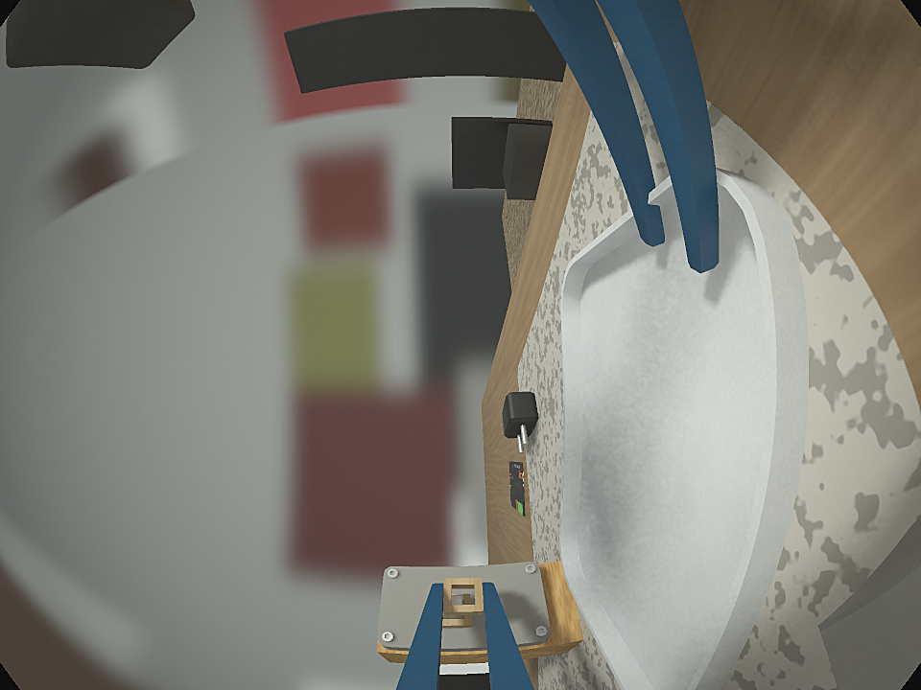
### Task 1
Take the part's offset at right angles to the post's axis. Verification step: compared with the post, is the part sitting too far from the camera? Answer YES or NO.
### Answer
YES
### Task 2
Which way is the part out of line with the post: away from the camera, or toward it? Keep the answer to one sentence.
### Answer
It is out of line away from the camera.
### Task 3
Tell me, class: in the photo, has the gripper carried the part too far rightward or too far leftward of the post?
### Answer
It has carried it too far rightward.
